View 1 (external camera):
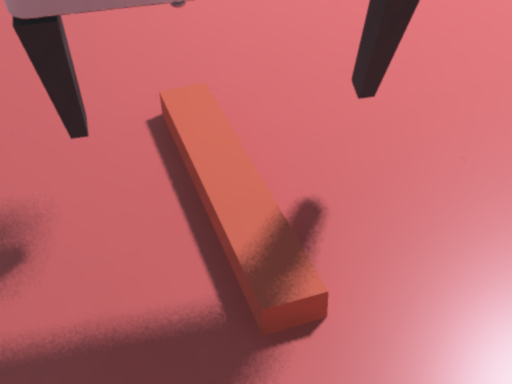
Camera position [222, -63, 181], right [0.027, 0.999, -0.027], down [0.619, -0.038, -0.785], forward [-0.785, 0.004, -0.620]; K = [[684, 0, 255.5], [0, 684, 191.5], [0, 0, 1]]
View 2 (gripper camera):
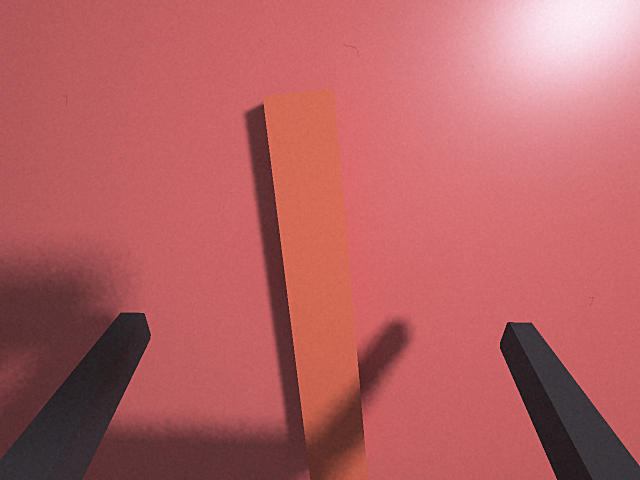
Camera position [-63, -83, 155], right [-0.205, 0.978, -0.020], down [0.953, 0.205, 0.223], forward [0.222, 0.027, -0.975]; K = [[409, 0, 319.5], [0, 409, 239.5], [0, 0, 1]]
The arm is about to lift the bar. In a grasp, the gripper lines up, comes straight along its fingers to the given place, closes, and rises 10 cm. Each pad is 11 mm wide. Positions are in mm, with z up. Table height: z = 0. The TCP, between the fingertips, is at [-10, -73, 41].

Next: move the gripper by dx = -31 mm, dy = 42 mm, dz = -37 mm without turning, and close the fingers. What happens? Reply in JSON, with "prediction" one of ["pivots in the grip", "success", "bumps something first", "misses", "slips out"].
{"prediction": "bumps something first"}
